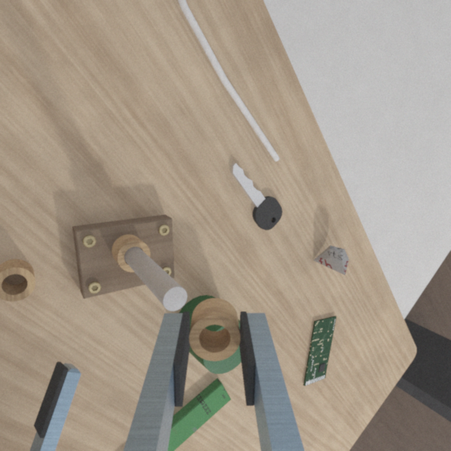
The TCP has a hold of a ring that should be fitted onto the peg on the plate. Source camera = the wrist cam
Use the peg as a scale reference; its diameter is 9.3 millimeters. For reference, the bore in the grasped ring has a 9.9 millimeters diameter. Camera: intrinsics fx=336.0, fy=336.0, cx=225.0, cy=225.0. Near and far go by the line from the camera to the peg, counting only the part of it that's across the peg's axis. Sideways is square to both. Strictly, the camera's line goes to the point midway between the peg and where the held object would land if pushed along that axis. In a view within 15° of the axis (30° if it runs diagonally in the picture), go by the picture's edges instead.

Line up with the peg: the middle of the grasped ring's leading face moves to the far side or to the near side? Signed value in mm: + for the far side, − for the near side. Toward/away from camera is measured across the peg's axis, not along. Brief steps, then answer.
Leading end at (214, 318), peg at (175, 299)
Gap along the axis ≈ 12.4 mm
Pushed straight on, it lands at (198, 303)
Its miss has a component of 20.4 px to the far side
Scale that way ≈ 2.19 px/mm
Offset = 20.4 / 2.19 = 9.3 mm
Answer: -9.3
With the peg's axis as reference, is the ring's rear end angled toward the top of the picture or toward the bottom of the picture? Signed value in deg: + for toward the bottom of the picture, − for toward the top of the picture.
22
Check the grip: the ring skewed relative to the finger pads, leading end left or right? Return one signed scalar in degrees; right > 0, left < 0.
0
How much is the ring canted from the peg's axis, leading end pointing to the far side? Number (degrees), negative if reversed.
20
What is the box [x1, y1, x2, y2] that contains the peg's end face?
[163, 286, 187, 310]
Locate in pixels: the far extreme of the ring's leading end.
(227, 335)
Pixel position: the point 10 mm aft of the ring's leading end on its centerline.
(214, 334)
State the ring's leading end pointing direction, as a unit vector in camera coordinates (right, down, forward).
[-0.03, -0.24, 0.97]
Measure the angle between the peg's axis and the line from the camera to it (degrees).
34
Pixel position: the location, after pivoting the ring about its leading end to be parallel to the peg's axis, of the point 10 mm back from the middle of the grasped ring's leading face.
(230, 332)
